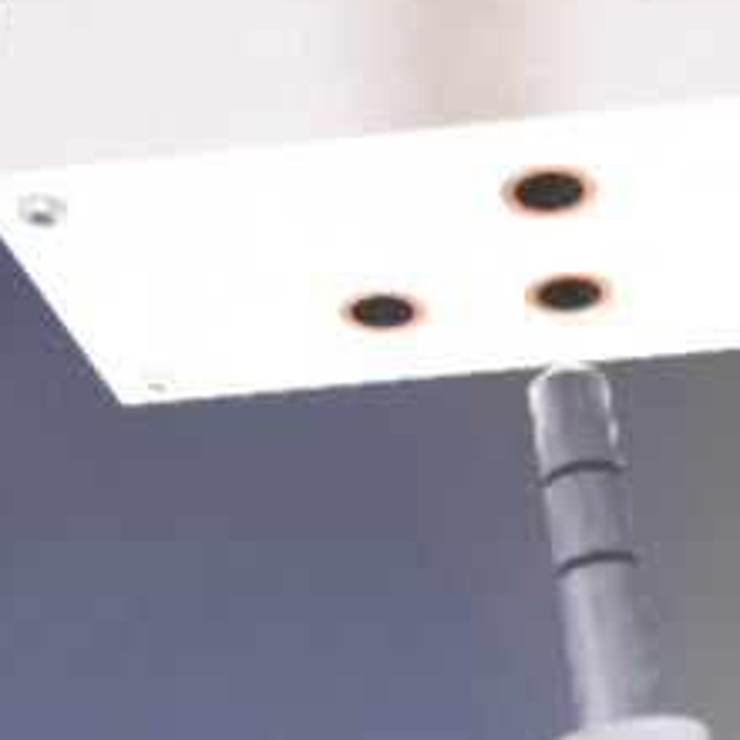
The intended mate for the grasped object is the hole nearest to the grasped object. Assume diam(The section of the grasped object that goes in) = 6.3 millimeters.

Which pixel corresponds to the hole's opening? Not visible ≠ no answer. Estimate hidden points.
[549, 191]
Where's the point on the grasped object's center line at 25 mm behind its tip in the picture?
[615, 675]
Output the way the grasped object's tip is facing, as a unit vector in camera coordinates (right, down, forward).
[-0.13, -0.82, 0.56]
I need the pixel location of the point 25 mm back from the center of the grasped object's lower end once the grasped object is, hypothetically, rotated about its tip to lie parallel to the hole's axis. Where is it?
[585, 678]
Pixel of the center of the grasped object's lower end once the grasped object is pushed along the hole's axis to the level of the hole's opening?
[552, 163]
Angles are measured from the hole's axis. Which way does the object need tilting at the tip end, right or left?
Right
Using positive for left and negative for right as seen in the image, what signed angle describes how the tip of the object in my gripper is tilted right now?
5°
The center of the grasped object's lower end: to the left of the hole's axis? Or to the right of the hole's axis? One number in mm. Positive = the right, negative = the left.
0
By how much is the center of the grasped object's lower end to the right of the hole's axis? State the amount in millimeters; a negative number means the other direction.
0
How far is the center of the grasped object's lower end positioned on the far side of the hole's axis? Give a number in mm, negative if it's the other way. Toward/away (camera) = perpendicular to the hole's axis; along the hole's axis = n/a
-5
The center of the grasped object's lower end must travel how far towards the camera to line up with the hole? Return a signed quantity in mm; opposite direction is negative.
-5
